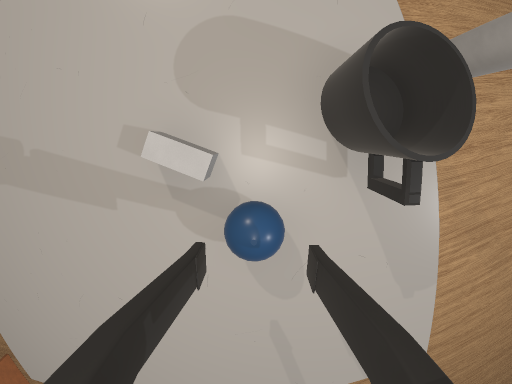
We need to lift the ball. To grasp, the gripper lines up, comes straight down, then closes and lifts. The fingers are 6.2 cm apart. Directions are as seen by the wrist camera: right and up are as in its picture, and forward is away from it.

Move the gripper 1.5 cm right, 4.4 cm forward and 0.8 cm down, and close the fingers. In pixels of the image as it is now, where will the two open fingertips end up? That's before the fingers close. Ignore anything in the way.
[236, 253] and [315, 254]

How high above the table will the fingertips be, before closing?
3.1 cm

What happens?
A finger hits the ball on the way in.
